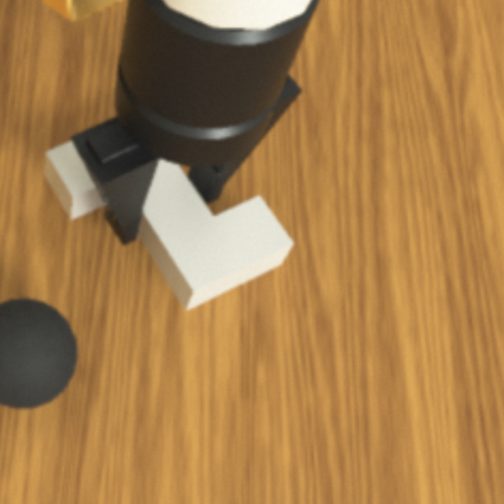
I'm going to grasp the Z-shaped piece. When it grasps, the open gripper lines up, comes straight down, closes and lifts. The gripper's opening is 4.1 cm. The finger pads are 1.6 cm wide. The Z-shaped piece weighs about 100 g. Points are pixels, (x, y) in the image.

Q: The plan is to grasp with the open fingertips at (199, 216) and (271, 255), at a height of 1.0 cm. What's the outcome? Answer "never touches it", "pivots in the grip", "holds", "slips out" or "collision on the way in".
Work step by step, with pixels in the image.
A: Way in: a finger hits the Z-shaped piece at (181, 207).
Answer: collision on the way in
